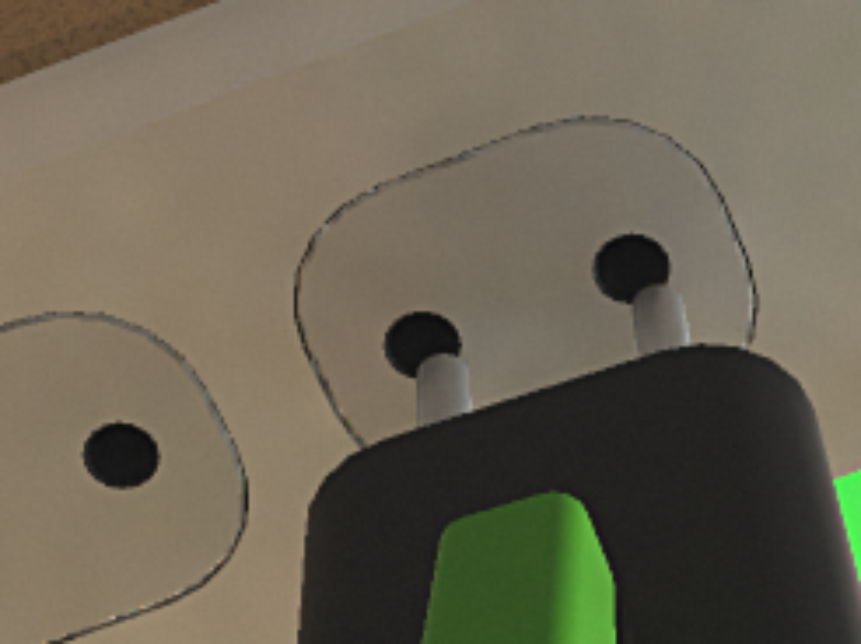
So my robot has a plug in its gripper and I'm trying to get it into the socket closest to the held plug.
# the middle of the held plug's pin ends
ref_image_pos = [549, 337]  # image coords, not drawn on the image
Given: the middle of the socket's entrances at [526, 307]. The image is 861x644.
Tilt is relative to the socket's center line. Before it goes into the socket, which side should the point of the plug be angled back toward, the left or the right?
It should be angled back toward the right.

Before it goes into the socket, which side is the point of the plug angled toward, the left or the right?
It's angled toward the left.

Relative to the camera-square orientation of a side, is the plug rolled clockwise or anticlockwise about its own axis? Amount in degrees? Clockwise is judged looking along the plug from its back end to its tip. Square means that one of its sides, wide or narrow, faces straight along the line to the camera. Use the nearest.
15° anticlockwise
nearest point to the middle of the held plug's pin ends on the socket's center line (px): [526, 317]

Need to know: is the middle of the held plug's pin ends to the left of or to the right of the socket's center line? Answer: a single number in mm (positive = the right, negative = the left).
1.9
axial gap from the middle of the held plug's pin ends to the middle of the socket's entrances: 1.6 mm

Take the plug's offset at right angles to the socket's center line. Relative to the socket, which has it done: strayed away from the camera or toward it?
away

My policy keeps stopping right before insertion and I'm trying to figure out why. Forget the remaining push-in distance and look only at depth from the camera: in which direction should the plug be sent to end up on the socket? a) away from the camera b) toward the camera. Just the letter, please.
b

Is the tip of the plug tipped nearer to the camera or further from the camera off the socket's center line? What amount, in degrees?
6° nearer

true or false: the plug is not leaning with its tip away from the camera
true
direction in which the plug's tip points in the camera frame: [-0.07, -0.39, 0.92]
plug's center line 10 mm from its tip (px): [556, 413]

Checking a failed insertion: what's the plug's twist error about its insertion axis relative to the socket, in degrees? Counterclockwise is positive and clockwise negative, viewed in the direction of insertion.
-3°

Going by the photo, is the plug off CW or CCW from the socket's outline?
It's off 3° CW.
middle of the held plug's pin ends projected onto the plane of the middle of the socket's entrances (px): [549, 327]
